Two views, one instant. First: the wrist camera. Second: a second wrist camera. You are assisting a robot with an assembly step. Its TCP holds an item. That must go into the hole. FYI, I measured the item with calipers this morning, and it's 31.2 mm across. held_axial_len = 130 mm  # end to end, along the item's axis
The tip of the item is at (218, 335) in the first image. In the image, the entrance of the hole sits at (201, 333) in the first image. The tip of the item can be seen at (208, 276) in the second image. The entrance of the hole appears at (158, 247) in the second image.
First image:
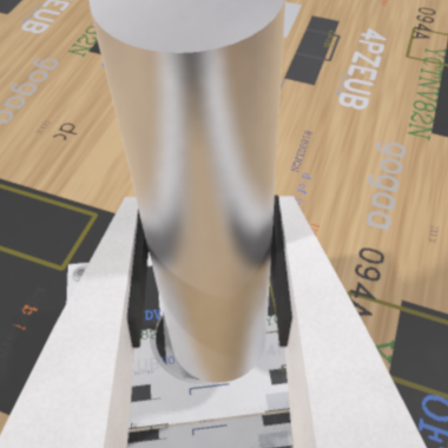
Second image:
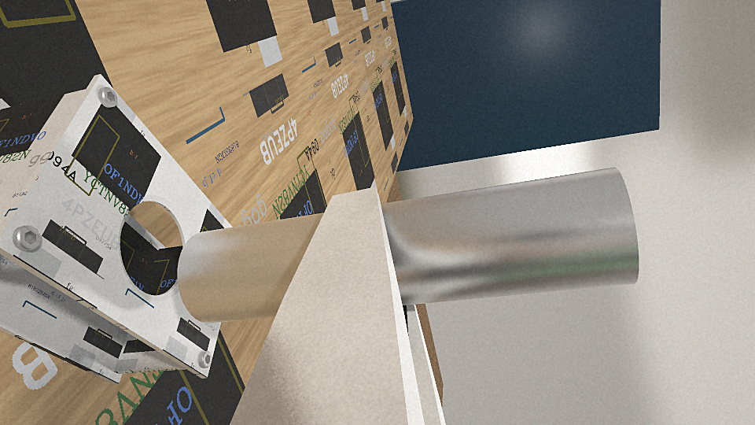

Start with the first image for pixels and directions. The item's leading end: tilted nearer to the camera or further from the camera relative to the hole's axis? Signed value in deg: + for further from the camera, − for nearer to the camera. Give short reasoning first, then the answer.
Leading end at (218, 335)
50 mm back along its center line: (211, 255)
If it were straight, that would be at (220, 249)
The difference has a component of 5.6 px nearer to the camera
At about 3.15 px/mm, that's 5.6 / 3.15 = 1.8 mm
Its rear end leans asin(1.8 / 50) = 2° that way, so its leading end points further from the camera
Final answer: 2
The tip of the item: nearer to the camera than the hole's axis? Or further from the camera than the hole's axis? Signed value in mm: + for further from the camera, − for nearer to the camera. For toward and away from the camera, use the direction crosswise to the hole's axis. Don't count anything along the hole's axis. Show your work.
The first image: leading end at (218, 335), hole at (201, 333)
The second image: leading end at (208, 276), hole at (158, 247)
Let g be the gap along the axis, d the offset away from the first image's camera, and s the offset to the right in the first image
s ≈ 6.0 mm
In the first image it looks -1.1 mm out along the axis: 0.45 g + 0.89 d - 0.03 s = -1.1
In the second image it looks 14.2 mm out along the axis: 0.79 g + 0.43 d + 0.44 s = 14.2
Solving: g = 21.0 mm, d = -11.6 mm
Final answer: -11.6
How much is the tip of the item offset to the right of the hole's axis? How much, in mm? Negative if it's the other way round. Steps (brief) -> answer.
Leading end at (218, 335), hole at (201, 333)
Gap along the axis ≈ 21.1 mm
Pushed straight in, it lands at (218, 362)
Its miss has a component of 16.5 px to the right
Scale that way ≈ 2.76 px/mm
Offset = 16.5 / 2.76 = 6.0 mm
Final answer: 6.0
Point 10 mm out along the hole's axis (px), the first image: (201, 320)
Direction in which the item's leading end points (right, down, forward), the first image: [0.04, 0.63, 0.78]
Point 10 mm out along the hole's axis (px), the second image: (183, 243)
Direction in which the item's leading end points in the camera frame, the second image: [-0.95, 0.14, 0.29]
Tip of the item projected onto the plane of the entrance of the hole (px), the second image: (156, 283)
